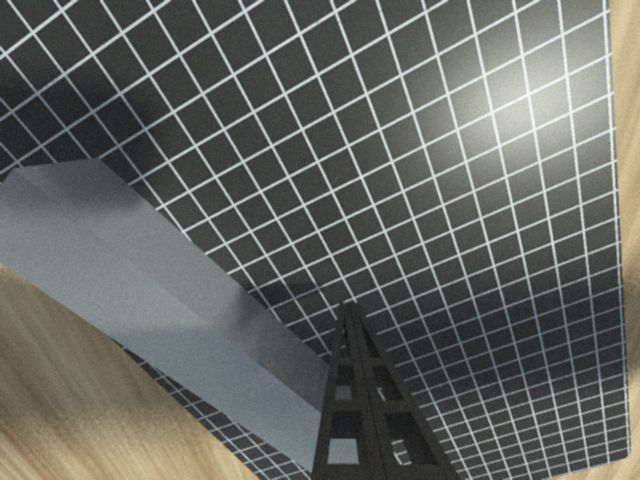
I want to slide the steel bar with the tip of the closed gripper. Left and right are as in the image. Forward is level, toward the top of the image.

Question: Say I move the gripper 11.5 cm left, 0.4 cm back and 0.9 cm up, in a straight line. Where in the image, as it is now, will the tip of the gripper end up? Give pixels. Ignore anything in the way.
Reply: [16, 334]

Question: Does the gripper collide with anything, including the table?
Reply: Yes
